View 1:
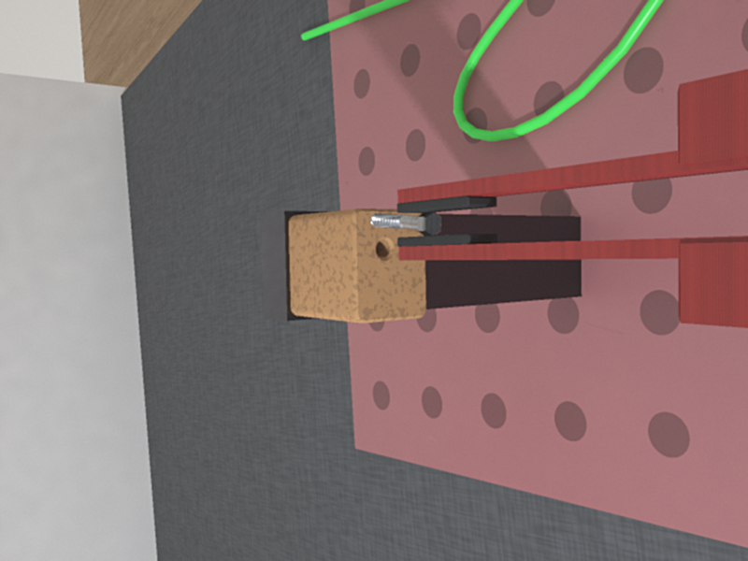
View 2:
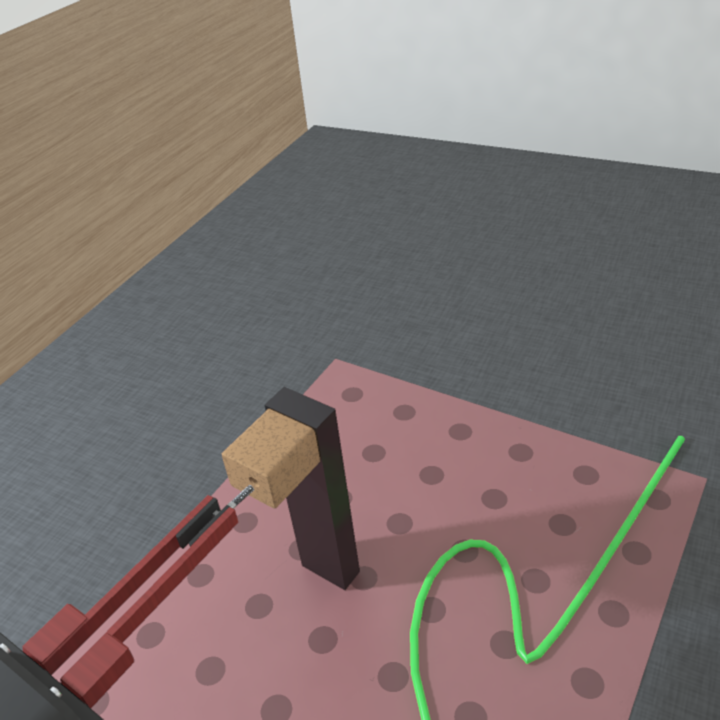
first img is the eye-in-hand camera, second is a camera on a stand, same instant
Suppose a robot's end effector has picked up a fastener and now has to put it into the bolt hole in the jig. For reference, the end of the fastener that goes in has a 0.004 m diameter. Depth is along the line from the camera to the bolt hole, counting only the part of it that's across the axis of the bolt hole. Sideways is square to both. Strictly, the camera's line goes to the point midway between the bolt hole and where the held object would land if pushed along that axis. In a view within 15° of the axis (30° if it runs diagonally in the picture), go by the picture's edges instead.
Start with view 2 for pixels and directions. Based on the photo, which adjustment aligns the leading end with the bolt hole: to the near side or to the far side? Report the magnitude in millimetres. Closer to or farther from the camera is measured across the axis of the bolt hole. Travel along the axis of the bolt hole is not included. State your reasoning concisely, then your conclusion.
View 2: leading end at [251, 487], bolt hole at [254, 482]
View 1: leading end at [375, 219], bolt hole at [384, 248]
Let g be the gap along the axis, d the offset away from view 2's camera, and s the offset to the right in view 2
s ≈ 1.2 mm
In view 2 it looks 2.8 mm out along the axis: 0.91 g + 0.41 d = 2.8
In view 1 it looks -8.4 mm across the axis (down is positive): 0.59 d - 0.8 s = -8.4
Solving: g = 8.8 mm, d = -12.6 mm
Final answer: 12.6 mm to the far side

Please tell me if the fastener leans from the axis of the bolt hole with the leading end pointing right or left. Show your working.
Leading end at [251, 487]
10 mm back along its center line: [237, 500]
If it were straight, that would be at [239, 500]
The difference has a component of 1.2 px left
At about 1.97 px/mm, that's 1.2 / 1.97 = 0.6 mm
Its rear end leans asin(0.6 / 10) = 3° that way, so its leading end points right
Final answer: right

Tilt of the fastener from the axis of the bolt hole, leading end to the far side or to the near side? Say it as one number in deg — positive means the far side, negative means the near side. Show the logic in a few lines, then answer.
If it were straight, the fastener would be seen about 66° from end-on
It's seen about 70° from end-on
Its rear end leans 70 - 66 = 4° to the far side, so its leading end points to the near side
Final answer: -4

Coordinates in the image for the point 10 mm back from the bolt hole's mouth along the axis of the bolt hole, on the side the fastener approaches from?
[241, 494]

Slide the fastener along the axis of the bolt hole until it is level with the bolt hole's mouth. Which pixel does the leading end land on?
[262, 476]

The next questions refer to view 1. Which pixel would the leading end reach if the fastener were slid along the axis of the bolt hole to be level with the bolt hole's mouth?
[358, 221]
